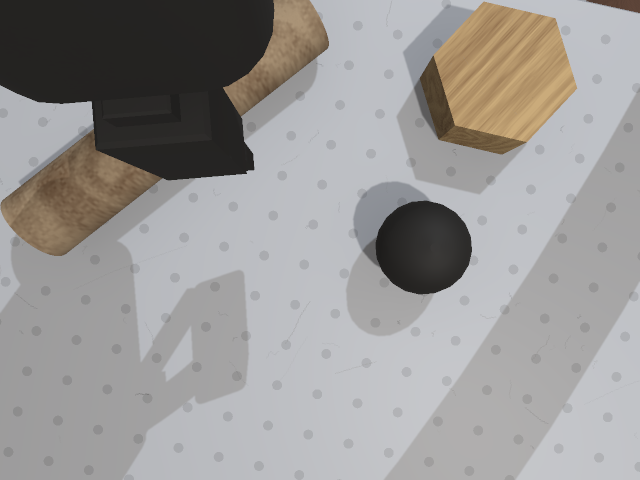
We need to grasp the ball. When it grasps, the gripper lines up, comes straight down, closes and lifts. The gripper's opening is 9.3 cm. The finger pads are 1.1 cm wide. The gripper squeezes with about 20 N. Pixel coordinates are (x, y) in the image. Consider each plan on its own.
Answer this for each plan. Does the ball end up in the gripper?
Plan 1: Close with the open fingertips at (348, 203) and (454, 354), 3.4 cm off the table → No
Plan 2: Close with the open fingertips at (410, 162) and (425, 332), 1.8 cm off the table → Yes
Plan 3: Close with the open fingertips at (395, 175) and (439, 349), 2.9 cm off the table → Yes
